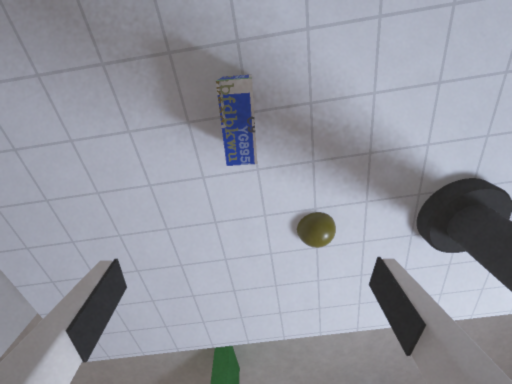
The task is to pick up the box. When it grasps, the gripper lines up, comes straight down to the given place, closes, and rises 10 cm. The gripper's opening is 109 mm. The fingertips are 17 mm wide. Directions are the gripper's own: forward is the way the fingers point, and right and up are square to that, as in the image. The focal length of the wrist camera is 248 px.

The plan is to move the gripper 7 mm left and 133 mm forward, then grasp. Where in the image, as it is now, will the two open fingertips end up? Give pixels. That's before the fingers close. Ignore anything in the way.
(181, 162) and (301, 162)

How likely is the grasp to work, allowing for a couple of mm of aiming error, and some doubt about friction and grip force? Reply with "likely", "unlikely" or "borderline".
unlikely

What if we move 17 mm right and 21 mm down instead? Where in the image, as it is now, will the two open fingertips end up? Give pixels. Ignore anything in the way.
(169, 305) and (396, 302)

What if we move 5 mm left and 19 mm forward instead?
(130, 243) and (346, 242)
